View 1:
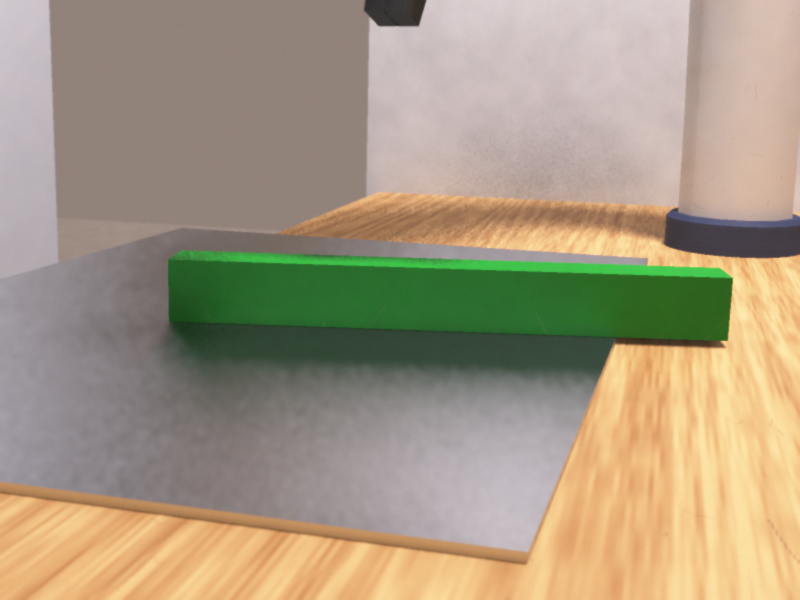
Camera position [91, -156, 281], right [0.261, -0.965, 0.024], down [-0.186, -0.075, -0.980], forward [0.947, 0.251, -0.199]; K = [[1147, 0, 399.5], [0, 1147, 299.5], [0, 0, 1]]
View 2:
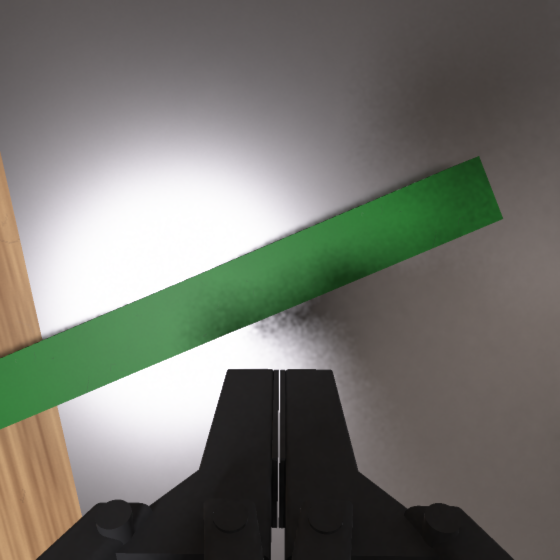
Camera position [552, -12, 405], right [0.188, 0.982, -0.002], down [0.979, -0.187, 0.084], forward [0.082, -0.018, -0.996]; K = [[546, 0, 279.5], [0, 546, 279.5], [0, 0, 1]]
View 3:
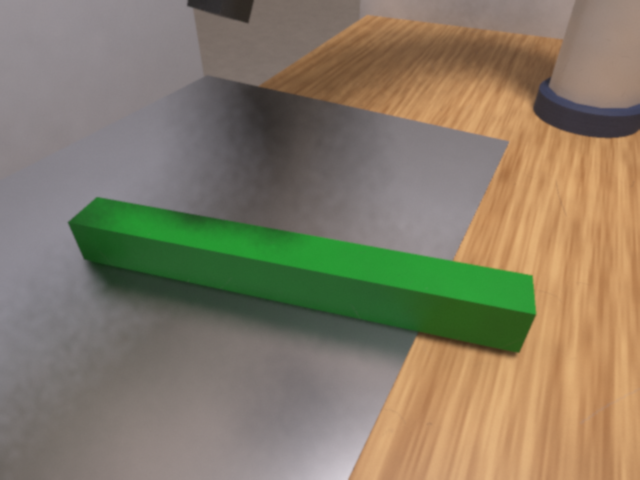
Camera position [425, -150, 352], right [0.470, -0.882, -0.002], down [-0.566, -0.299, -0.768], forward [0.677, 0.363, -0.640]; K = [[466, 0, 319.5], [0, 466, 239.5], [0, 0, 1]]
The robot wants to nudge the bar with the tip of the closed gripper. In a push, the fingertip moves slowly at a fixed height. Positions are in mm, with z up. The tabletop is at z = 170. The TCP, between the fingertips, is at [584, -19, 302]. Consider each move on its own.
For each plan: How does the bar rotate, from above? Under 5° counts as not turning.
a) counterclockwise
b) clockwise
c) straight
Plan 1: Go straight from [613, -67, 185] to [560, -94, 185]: b
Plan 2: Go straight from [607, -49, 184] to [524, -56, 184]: b
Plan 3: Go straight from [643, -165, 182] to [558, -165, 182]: b
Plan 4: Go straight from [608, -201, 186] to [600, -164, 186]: c
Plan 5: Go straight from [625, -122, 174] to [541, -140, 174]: b
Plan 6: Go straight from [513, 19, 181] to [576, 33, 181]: b
